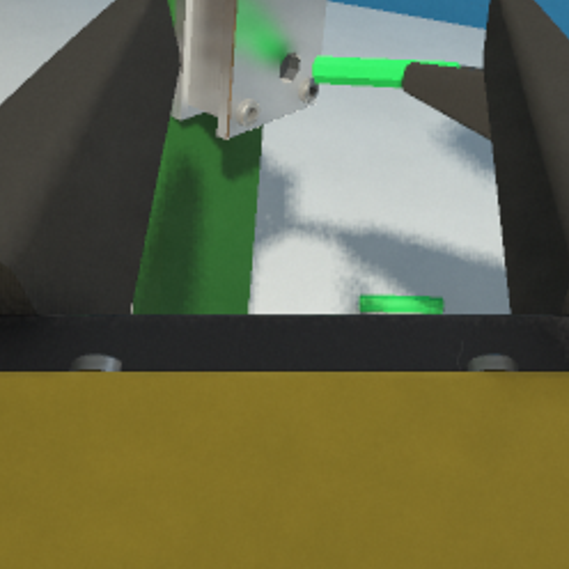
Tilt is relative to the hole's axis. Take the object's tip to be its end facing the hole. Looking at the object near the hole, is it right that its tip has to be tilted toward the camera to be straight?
No
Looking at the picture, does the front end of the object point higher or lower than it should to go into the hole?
lower
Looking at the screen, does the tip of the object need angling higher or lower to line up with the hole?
Higher
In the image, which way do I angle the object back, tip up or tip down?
Tip up
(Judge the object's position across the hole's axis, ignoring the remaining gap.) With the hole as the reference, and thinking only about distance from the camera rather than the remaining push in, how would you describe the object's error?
Further from the camera than the target
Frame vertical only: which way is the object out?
Toward the top
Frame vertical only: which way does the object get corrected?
Toward the bottom
